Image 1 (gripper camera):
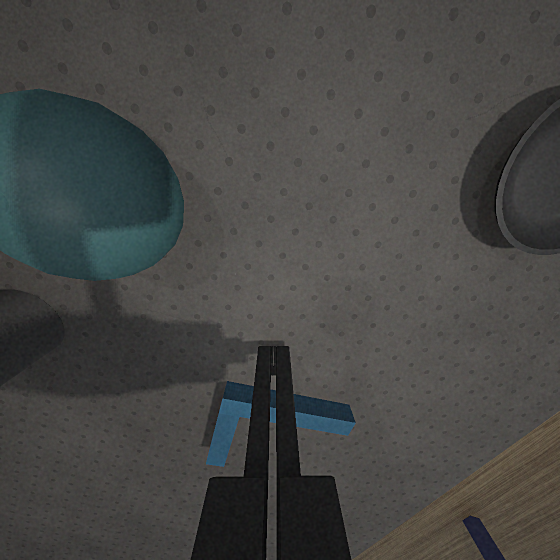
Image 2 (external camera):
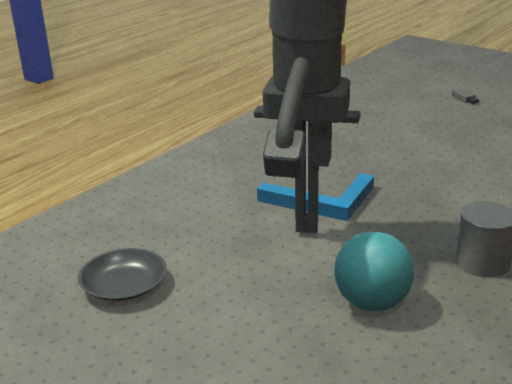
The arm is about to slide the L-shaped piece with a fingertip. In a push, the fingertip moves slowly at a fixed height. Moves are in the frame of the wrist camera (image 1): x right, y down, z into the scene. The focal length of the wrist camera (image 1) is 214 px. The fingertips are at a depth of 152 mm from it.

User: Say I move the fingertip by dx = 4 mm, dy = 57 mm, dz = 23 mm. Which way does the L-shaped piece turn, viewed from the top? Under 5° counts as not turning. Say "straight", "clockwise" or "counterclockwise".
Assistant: clockwise
